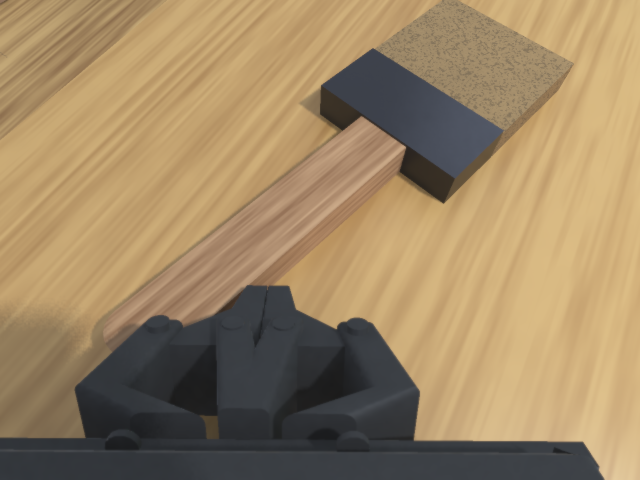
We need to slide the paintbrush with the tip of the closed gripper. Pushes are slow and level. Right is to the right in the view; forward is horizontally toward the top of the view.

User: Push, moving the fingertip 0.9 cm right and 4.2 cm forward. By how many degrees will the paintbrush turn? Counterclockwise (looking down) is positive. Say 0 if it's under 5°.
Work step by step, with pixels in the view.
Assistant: The push goes from (268, 317) to (306, 183).
In the view, it goes mostly up.
The center of mass is at (391, 135).
The push's line passes left of the center of mass.
Pushing up, left of the center of mass, turns it clockwise.
Answer: -15

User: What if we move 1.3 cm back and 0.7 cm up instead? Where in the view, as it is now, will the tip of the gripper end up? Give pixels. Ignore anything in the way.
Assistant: (262, 357)

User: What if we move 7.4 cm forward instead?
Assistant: (280, 105)

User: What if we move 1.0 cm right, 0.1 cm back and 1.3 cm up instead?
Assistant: (308, 301)
